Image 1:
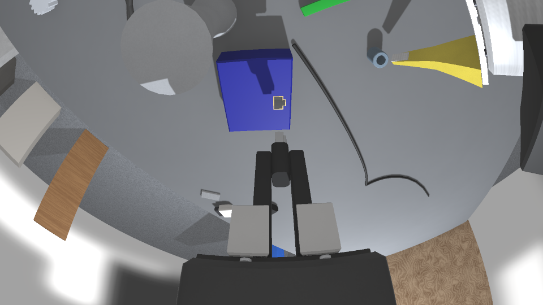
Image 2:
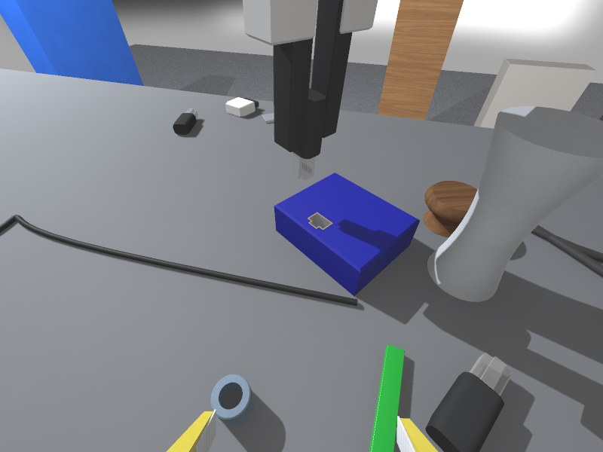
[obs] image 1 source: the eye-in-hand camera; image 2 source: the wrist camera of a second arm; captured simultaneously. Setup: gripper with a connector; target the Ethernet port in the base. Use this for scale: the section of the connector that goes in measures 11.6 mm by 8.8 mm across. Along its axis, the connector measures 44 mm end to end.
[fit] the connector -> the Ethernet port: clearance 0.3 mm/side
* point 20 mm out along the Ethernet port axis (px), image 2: [321, 194]
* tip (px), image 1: [279, 137]
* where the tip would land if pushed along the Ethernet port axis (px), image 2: [302, 207]
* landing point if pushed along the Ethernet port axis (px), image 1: [277, 118]
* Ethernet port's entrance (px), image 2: [319, 220]
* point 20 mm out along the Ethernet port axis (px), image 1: [279, 116]
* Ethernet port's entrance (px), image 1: [278, 102]
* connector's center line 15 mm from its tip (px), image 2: [304, 150]
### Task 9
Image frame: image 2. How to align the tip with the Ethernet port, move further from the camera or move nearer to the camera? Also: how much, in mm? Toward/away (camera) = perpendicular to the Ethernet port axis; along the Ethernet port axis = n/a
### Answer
nearer, 12.2 mm
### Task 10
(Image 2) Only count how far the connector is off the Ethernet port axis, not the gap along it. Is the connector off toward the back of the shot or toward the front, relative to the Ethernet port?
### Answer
Toward the back
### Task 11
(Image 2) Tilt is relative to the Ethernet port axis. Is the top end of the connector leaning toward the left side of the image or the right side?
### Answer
Right side
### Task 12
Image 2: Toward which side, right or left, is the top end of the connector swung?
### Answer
right
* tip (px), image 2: [302, 173]
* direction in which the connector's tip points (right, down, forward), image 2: [-0.06, 0.68, 0.73]
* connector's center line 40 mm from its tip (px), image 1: [280, 175]
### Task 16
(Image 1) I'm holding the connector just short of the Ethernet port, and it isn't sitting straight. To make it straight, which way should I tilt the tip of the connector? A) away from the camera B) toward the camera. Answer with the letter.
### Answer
B
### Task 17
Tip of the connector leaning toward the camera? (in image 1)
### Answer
No
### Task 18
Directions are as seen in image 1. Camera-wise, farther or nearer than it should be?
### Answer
Farther
